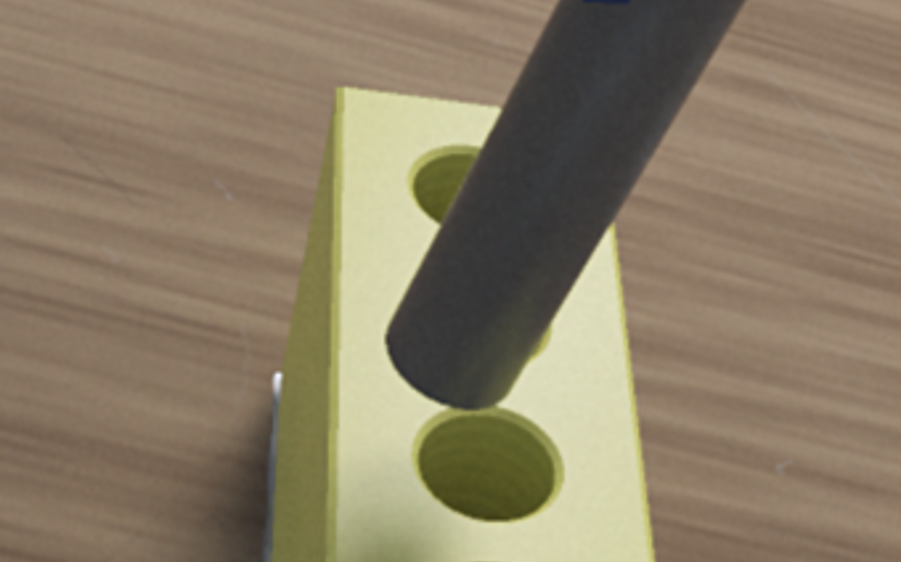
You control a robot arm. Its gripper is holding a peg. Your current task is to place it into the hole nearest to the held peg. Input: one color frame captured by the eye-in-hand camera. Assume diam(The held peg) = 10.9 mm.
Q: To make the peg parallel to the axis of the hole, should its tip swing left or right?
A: Right

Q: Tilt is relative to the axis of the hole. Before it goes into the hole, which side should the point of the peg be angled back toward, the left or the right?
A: It should be angled back toward the right.

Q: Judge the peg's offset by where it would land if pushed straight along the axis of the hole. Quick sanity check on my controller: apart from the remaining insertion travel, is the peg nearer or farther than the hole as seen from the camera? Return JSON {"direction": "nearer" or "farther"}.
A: {"direction": "nearer"}

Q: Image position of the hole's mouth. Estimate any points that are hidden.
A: (488, 462)

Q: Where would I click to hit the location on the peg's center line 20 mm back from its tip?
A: (544, 188)

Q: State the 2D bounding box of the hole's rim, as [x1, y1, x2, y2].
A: [419, 409, 557, 517]

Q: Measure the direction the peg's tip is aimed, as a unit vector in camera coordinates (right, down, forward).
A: [-0.41, 0.67, 0.62]

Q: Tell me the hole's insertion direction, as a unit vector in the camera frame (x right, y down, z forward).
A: [-0.24, 0.72, 0.65]

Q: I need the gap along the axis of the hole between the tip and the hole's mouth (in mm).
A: 11.0

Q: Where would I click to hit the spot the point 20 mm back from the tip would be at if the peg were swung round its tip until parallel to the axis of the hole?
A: (496, 175)

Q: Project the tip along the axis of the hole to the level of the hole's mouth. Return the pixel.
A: (420, 458)

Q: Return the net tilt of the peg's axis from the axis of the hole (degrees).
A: 10
